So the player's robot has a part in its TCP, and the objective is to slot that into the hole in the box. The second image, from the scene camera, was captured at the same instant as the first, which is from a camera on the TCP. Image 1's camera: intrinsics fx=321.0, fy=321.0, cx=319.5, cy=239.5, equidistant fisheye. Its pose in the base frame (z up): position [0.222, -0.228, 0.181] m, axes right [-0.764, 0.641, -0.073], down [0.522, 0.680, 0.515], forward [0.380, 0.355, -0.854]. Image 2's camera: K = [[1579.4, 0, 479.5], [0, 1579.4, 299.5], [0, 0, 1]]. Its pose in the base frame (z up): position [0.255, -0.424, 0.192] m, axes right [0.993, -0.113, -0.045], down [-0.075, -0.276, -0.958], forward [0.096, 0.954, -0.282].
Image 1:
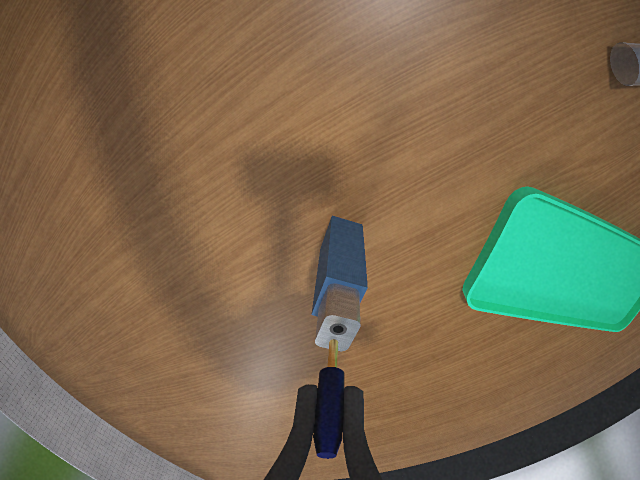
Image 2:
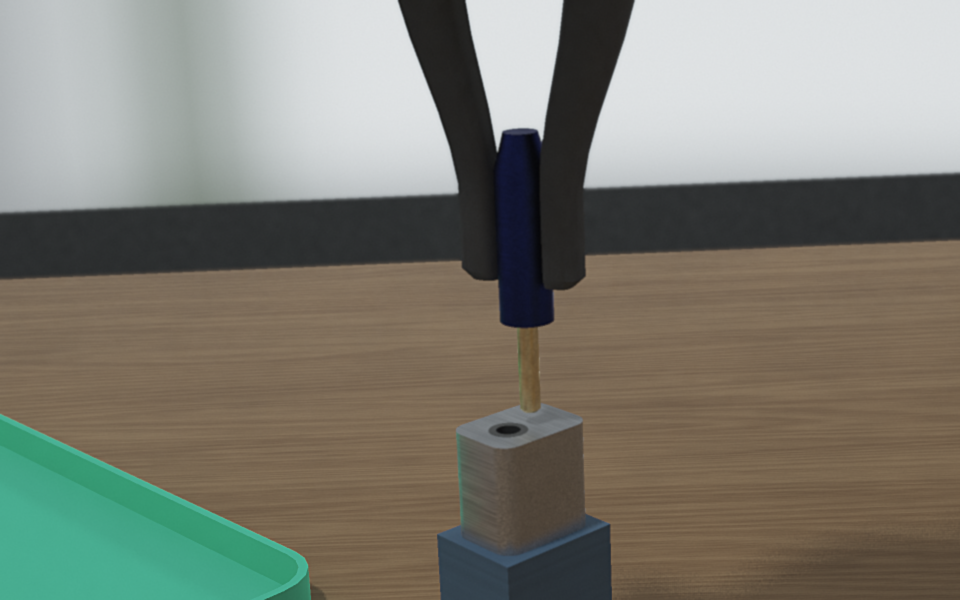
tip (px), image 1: [333, 341]
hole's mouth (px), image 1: [338, 329]
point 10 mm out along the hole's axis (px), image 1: [337, 346]
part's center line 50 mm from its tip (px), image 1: [327, 446]
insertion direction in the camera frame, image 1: [0.07, -0.51, 0.85]
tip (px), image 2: [530, 410]
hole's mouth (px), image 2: [508, 430]
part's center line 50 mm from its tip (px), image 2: [520, 150]
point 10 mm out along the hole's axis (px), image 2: [506, 379]
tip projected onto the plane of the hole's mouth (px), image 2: [531, 422]
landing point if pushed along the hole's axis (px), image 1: [334, 337]
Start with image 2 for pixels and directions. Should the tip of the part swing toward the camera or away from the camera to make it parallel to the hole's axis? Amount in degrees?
0°
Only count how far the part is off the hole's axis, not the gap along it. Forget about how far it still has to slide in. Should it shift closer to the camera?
Yes
